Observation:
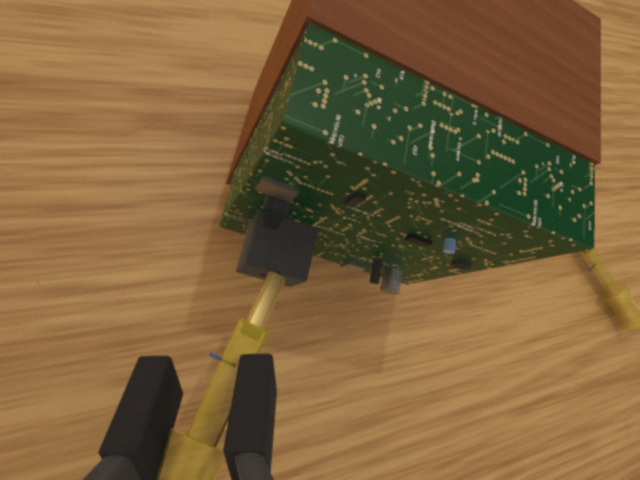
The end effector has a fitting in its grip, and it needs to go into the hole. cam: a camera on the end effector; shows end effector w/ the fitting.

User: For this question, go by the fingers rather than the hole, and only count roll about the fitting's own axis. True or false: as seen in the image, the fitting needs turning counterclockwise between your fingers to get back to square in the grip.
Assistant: True

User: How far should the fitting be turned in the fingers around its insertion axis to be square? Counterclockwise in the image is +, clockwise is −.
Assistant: 25°

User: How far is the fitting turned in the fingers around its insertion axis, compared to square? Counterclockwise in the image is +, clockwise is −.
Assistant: -25°

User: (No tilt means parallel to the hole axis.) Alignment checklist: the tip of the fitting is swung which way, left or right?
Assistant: right

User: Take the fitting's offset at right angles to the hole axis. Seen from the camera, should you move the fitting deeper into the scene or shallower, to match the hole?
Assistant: Deeper

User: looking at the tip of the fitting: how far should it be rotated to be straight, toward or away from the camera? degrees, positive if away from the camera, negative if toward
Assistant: -9°

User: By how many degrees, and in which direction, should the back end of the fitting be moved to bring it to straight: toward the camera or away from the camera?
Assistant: 9°, away from the camera

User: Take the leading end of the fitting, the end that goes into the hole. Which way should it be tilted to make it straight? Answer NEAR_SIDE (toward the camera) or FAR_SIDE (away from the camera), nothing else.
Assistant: NEAR_SIDE

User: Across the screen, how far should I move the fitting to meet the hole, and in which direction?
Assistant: 2.0 mm to the left

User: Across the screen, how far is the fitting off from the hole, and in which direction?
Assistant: 2.0 mm to the right
